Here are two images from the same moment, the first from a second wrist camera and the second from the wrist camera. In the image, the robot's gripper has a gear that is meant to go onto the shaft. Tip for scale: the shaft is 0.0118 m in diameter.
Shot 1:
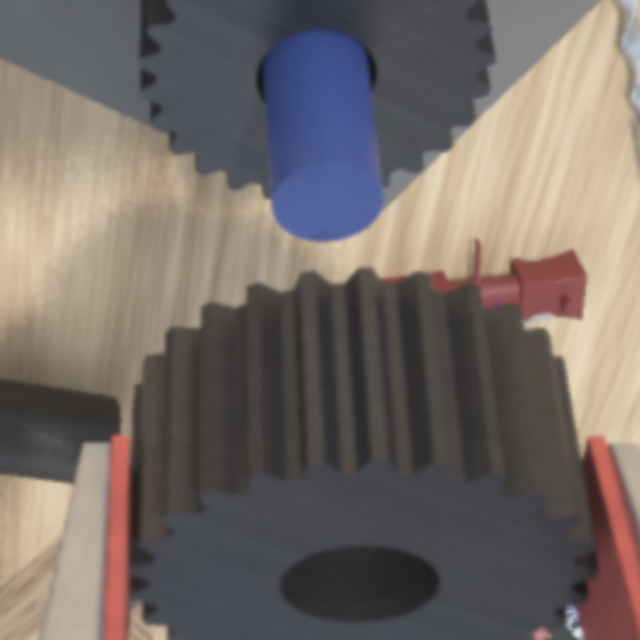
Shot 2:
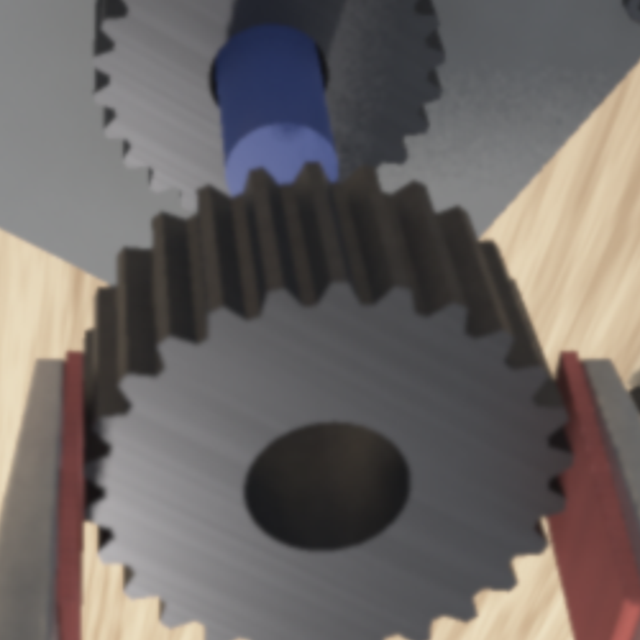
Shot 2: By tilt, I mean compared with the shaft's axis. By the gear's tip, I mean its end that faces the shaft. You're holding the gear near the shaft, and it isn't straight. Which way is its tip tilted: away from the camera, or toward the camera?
away
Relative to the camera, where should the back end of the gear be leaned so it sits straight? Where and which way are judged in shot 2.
Away from the camera
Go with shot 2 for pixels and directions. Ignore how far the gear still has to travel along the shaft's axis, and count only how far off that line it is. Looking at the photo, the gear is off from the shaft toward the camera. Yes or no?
No
